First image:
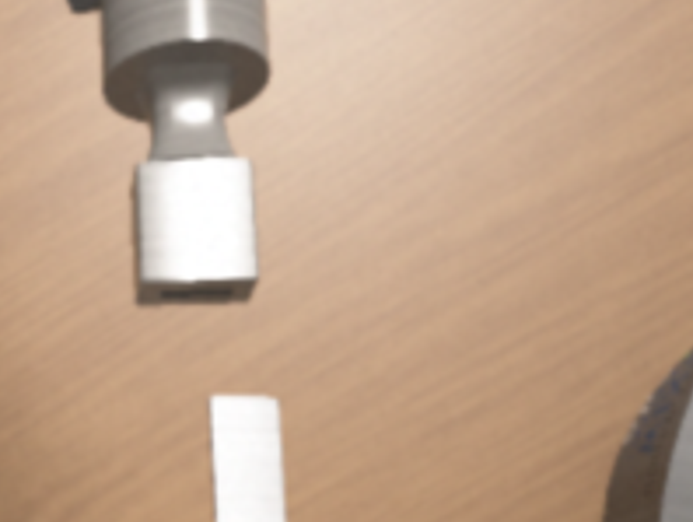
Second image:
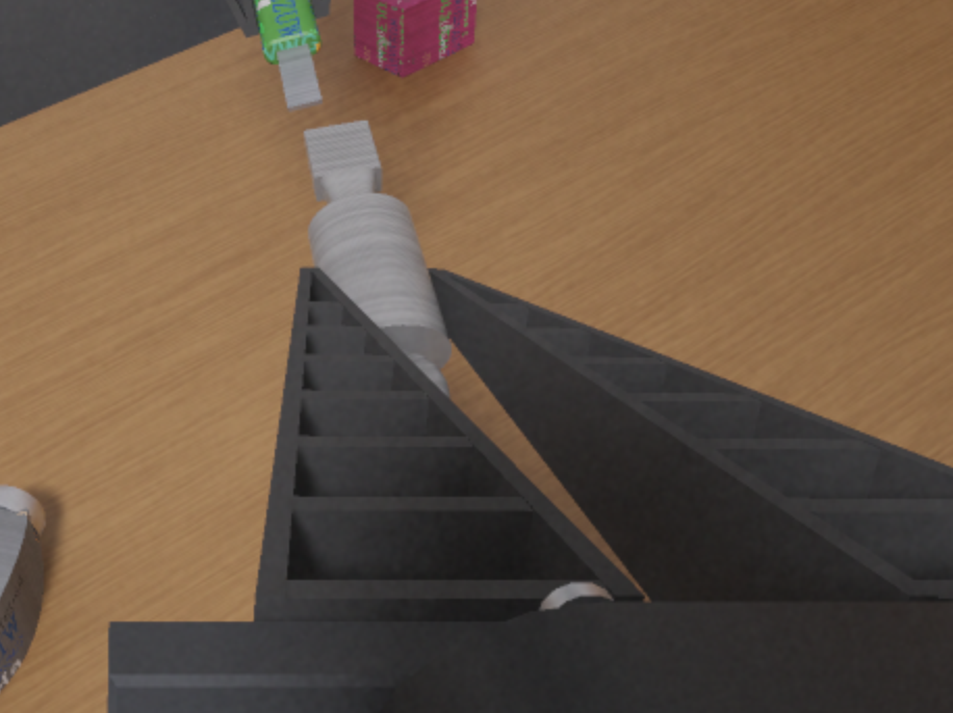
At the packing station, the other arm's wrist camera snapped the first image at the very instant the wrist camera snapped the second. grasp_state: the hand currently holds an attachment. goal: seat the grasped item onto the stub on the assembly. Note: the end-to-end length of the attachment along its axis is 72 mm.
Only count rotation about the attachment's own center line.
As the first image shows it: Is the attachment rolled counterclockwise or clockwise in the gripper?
Clockwise
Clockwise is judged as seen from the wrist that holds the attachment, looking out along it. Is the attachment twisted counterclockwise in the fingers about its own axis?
Yes
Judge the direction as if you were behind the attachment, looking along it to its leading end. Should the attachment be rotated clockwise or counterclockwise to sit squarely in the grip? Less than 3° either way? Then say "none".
Clockwise
